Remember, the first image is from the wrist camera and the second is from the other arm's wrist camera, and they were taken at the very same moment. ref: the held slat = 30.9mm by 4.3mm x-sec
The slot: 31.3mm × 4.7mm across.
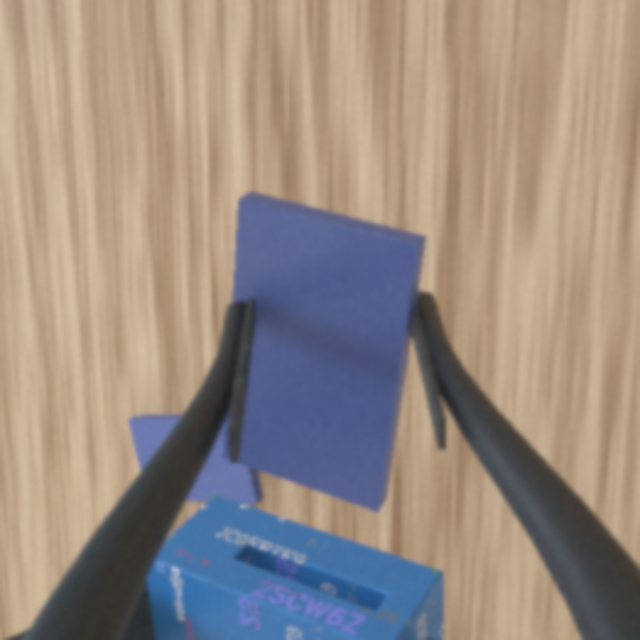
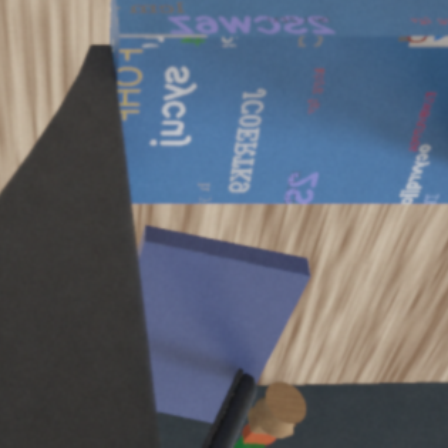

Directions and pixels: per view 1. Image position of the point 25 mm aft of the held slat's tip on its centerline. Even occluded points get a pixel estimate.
(315, 360)
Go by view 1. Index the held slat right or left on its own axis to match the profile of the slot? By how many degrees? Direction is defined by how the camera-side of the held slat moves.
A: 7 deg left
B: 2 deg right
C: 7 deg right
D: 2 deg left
A
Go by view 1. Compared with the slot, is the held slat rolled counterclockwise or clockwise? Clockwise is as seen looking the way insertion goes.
Counterclockwise
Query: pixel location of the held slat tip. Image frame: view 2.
(227, 249)
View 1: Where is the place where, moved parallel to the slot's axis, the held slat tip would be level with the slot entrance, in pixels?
(309, 574)
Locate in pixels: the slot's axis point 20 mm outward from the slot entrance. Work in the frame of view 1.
(303, 485)
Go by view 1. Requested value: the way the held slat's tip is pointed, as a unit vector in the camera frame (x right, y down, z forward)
[-0.12, 0.91, 0.40]
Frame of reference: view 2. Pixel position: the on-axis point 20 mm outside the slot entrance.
(228, 244)
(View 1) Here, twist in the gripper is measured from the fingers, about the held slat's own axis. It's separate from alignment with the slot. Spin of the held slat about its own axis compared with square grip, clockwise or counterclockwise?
Clockwise
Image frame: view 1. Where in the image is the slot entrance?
(308, 574)
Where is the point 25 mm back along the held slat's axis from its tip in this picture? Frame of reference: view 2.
(194, 331)
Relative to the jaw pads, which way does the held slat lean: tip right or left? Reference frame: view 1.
Left
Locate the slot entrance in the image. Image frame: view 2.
(241, 163)
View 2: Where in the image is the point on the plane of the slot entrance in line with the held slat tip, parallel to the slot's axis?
(241, 162)
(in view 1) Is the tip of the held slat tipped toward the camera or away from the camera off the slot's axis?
Away
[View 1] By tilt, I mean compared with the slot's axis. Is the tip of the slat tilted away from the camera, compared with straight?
Yes
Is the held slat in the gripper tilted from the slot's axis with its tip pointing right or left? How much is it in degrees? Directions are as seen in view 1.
8 deg left
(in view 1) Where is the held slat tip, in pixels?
(303, 478)
